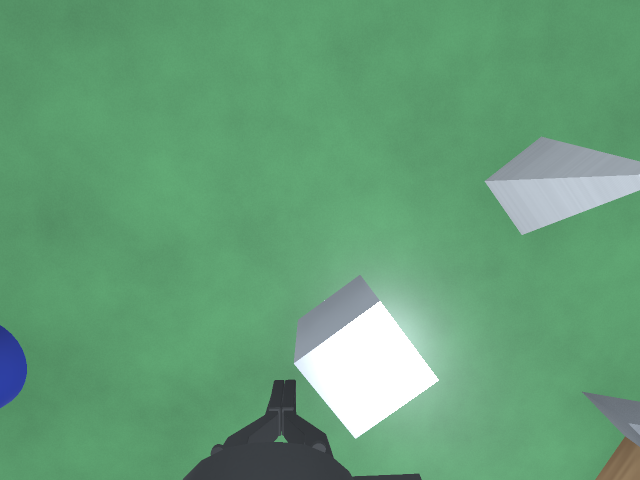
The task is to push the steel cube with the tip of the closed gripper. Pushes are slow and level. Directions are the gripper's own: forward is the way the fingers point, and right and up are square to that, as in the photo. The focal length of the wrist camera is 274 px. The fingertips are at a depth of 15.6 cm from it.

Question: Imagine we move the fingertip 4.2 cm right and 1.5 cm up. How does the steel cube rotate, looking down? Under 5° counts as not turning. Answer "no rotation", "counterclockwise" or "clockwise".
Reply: counterclockwise

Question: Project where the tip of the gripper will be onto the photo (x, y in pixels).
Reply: [358, 366]

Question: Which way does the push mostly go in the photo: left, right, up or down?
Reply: right

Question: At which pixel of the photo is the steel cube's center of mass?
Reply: [358, 345]

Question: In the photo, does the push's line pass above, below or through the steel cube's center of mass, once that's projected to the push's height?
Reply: Below it
